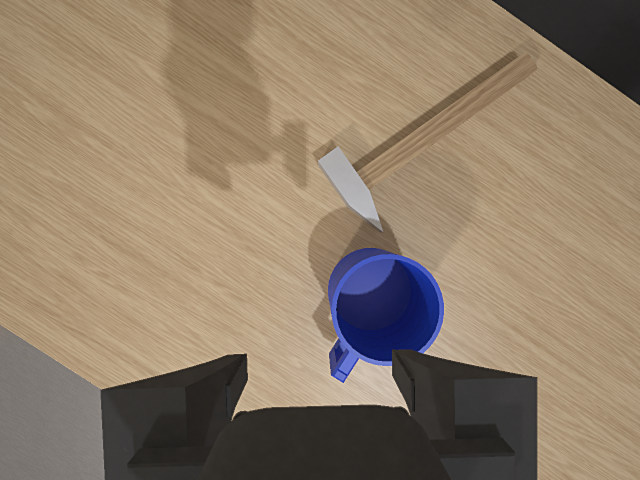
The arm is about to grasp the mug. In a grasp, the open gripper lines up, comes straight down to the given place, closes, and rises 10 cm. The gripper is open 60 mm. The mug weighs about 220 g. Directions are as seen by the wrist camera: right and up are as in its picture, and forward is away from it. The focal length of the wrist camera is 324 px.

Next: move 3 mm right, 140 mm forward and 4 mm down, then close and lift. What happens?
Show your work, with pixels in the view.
Open fingertips: (288, 306) and (359, 304)
Their height above the table: 50 mm
Way in: clear.
The fingers overlap it by 30 mm from their tips.
Width at the pads: 4 mm
Once gripped, the pads press on it head-on.
Weight: about 220 g
Center of mass: (373, 302), 38 mm horizontally from the middle of where it's gripped
The pads can hold that.
Answer: It's held firmly, and lifts cleanly.

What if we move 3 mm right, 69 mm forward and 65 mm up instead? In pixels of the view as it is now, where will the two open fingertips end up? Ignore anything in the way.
(276, 220) and (372, 218)

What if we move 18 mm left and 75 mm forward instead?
(245, 321) and (338, 318)

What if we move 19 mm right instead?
(293, 366) and (437, 362)
